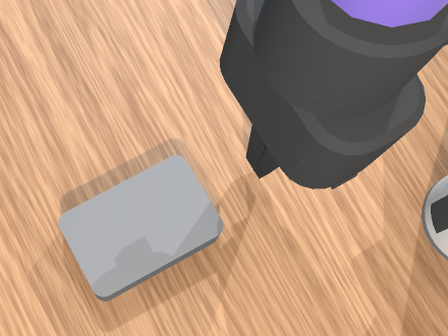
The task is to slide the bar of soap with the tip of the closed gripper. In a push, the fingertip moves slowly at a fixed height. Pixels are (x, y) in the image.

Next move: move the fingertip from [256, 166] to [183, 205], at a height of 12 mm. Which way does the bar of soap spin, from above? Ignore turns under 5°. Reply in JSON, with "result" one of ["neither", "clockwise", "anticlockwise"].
{"result": "neither"}
